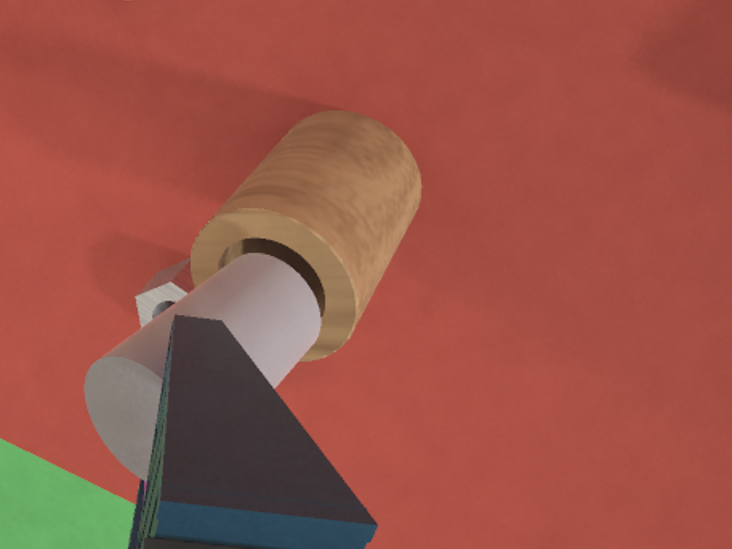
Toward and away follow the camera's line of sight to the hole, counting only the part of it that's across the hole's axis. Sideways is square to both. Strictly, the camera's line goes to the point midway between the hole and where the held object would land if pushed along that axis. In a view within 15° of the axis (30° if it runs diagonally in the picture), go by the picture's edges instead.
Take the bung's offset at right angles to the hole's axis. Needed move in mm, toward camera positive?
-2.8 mm
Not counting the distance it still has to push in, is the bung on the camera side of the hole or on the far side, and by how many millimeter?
On the camera side, 2.8 mm.
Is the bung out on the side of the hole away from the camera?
No
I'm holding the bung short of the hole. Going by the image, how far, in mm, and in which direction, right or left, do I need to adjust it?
1.8 mm, left
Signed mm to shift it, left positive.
1.8 mm
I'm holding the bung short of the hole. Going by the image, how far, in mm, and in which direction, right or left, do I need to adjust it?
1.8 mm, left
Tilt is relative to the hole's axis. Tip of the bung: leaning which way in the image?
Right
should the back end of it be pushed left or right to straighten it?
right
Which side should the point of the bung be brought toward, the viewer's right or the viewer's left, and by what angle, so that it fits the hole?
The viewer's left, 9°
